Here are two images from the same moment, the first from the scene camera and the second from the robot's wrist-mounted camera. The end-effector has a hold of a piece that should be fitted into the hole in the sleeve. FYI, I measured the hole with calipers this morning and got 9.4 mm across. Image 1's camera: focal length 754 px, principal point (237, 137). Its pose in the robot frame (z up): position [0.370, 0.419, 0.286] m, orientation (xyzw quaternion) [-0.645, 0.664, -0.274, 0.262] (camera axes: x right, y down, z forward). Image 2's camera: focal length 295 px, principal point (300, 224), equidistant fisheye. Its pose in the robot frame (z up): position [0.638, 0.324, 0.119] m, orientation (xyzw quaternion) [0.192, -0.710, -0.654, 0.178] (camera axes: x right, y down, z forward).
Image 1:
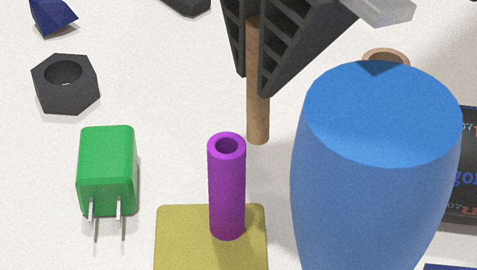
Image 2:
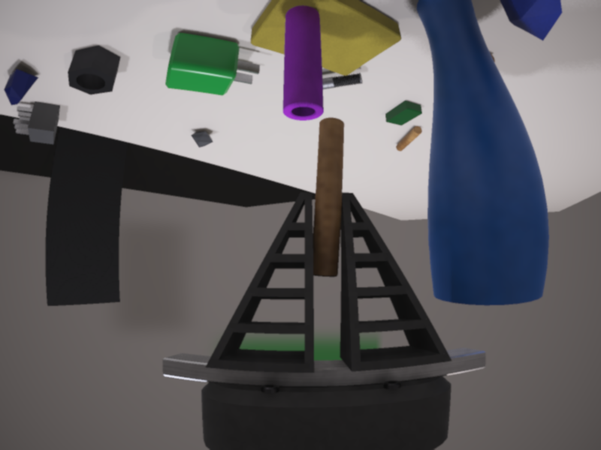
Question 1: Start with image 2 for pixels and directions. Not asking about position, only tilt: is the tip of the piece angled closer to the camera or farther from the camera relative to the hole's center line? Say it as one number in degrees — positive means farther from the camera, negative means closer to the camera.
+1
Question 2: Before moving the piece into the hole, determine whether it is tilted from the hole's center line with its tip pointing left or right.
right
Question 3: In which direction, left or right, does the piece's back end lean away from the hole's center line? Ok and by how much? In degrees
left, 4°
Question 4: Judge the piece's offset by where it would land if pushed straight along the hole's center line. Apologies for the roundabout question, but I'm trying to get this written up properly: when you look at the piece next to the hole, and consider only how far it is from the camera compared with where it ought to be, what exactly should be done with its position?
Move it farther from the camera
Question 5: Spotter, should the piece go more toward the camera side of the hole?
No
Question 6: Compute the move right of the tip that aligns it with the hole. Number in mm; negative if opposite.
-10.8
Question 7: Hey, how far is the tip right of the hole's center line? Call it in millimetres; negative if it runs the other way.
+10.8
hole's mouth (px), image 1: (226, 144)
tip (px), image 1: (257, 138)
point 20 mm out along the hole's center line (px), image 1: (226, 109)
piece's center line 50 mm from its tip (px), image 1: (258, 32)
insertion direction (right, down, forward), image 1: [0.00, 0.70, 0.71]
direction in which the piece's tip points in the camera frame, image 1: [0.01, 0.75, 0.66]
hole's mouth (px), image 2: (303, 112)
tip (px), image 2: (331, 122)
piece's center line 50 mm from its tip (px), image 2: (324, 262)
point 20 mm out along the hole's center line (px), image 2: (303, 159)
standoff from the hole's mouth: 8.1 mm
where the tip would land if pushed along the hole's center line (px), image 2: (331, 103)
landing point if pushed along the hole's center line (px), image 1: (257, 152)
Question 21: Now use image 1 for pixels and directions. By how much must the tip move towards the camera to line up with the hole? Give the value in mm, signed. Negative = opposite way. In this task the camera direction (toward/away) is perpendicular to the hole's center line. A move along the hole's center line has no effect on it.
-4.1
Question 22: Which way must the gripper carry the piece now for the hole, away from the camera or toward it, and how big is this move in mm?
Away from the camera, 4.1 mm.
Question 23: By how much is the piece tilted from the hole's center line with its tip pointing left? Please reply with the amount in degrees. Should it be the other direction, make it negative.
-1
